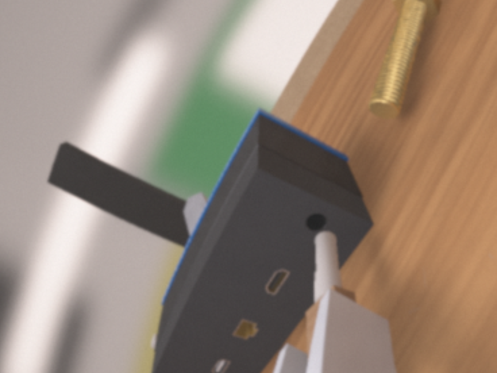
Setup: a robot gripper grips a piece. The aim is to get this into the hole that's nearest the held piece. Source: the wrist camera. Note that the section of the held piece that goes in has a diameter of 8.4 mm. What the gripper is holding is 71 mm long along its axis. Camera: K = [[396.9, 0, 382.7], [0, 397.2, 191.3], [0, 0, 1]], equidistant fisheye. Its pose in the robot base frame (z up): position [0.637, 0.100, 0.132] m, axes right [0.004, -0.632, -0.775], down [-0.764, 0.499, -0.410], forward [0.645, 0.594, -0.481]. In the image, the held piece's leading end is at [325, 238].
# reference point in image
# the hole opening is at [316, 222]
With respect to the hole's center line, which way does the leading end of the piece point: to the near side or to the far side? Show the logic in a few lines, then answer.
Leading end at [325, 238]
20 mm back along its center line: [328, 276]
If it were straight, that would be at [333, 269]
The difference has a component of 5.6 px to the far side
At about 2.01 px/mm, that's 5.6 / 2.01 = 2.8 mm
Its tail end leans asin(2.8 / 20) = 8° that way, so its leading end points to the near side
So: near side

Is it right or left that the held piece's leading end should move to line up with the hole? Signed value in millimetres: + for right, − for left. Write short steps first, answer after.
Leading end at [325, 238], hole at [316, 222]
Gap along the axis ≈ 7.3 mm
Pushed straight in, it lands at [323, 228]
Its miss has a component of 5.1 px right
Scale that way ≈ 2.36 px/mm
Offset = 5.1 / 2.36 = 2.2 mm
So: -2.2

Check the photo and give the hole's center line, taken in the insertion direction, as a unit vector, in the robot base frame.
[0.90, 0.43, 0.00]

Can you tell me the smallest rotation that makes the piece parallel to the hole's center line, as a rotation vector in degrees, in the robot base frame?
[0, 0, 11]

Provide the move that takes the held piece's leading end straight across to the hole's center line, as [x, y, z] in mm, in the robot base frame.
[0.6, -1.3, 4.3]

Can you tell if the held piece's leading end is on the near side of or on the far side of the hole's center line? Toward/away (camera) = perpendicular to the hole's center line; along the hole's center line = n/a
far side

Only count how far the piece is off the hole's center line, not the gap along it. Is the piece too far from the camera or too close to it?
Too far from the camera, by 4.0 mm.

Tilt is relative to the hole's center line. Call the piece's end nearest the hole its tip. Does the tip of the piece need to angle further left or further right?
Further left

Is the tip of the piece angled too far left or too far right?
Too far right

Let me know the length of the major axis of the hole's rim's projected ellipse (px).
21 px

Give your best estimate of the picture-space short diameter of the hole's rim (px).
17 px

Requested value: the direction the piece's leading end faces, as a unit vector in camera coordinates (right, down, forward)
[-0.15, -0.62, 0.77]

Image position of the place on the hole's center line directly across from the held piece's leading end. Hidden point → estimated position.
[318, 232]
